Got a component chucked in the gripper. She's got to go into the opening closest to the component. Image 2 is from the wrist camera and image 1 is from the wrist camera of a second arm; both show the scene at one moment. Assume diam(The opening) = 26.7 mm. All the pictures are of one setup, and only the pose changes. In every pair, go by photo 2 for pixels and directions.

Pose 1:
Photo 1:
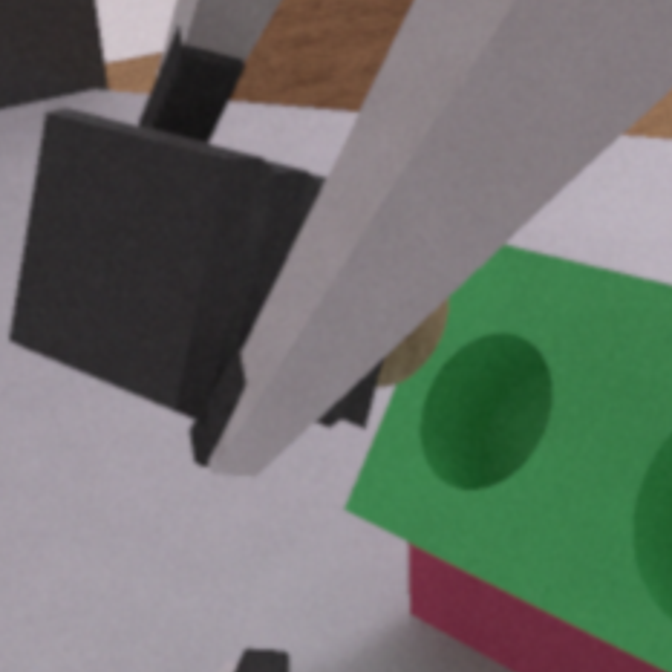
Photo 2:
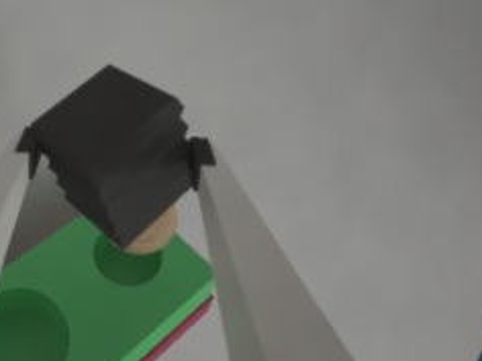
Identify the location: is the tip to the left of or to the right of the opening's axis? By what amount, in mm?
3.6 mm right

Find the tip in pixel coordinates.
[142, 223]

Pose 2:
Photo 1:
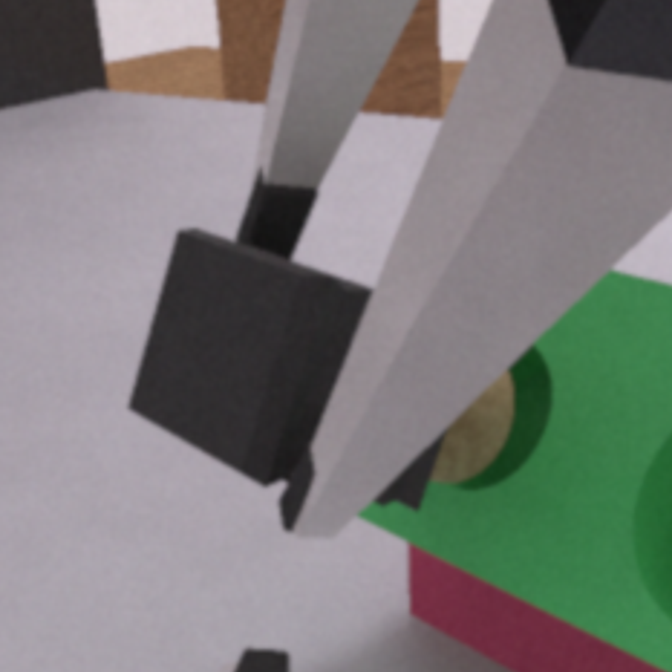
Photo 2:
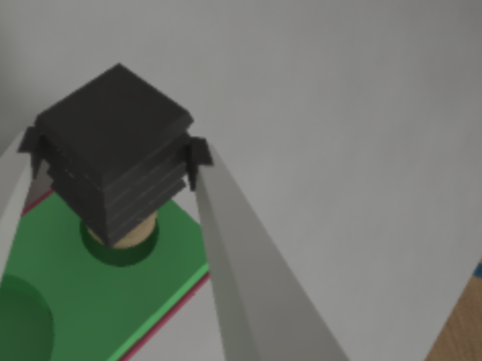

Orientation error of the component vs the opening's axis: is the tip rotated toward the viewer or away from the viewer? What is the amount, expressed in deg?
5.2 degrees toward

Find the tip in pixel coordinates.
[119, 216]
